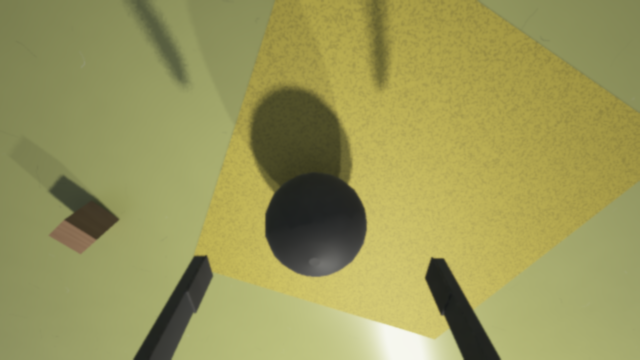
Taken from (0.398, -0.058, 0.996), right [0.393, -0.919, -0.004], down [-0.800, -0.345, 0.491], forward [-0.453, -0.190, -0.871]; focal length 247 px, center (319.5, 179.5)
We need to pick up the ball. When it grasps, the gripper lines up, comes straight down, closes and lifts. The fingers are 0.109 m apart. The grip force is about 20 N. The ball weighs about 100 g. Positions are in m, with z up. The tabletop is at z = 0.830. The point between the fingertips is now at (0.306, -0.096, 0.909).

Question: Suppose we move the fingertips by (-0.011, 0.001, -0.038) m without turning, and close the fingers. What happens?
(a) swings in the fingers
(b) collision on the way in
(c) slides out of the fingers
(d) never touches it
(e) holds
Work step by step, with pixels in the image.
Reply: Open fingertips: (228, 229) and (394, 231)
Their height above the table: 0.041 m
Way in: clear.
The fingers overlap it by 0.027 m from their tips.
Width at the pads: 0.065 m
Once gripped, the pads press on it about 10° from head-on.
Weight: about 100 g
Center of mass: (315, 222), 0.002 m horizontally from the middle of where it's gripped
The pads can hold that.
Answer: e

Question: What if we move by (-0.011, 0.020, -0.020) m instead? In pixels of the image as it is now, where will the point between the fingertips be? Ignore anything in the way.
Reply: (279, 241)

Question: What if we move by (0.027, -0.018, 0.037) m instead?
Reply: (399, 317)

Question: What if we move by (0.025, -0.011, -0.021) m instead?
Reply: (356, 211)

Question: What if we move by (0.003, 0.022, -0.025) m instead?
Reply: (285, 216)

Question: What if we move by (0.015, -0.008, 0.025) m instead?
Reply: (353, 299)

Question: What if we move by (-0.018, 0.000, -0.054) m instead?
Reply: (309, 223)

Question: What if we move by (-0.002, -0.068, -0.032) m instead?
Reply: (411, 259)

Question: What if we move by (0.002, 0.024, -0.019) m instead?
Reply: (280, 224)
